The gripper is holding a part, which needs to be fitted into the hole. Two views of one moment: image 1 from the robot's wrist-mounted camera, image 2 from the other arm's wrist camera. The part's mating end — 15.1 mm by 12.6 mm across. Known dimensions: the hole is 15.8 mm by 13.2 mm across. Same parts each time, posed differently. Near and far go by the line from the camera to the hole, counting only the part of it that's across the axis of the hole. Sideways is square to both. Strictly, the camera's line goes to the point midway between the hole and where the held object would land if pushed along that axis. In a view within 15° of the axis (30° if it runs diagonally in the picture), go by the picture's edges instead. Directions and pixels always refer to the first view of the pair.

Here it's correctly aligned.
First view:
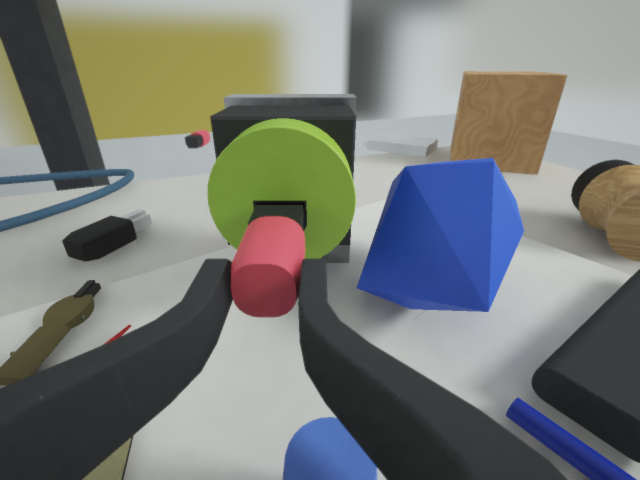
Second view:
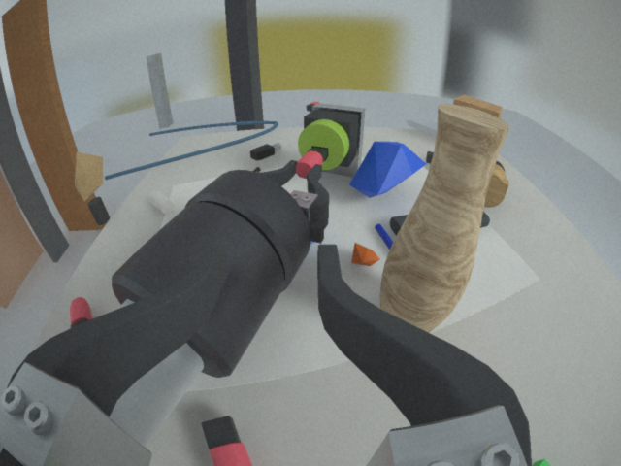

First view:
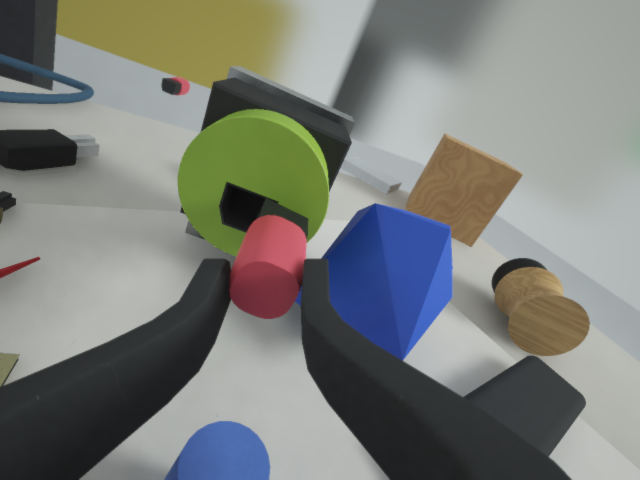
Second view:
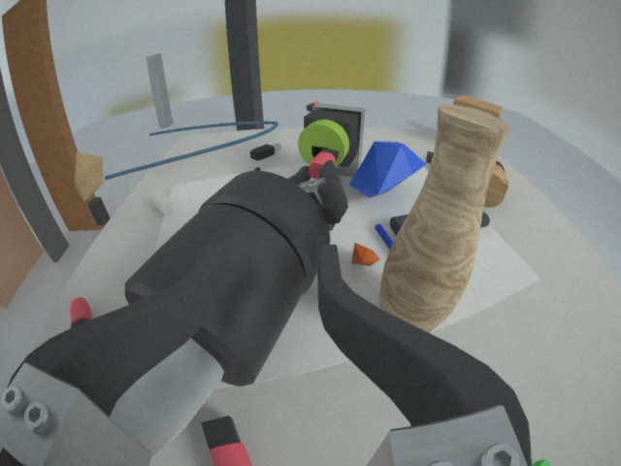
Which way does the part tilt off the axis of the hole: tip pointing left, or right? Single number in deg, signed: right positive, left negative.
-1

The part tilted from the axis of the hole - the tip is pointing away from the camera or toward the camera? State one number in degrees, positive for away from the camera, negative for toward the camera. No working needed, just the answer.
1

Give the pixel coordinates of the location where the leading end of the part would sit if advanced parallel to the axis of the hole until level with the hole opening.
(279, 223)

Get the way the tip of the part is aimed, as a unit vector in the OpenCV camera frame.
[-0.02, -0.45, 0.89]
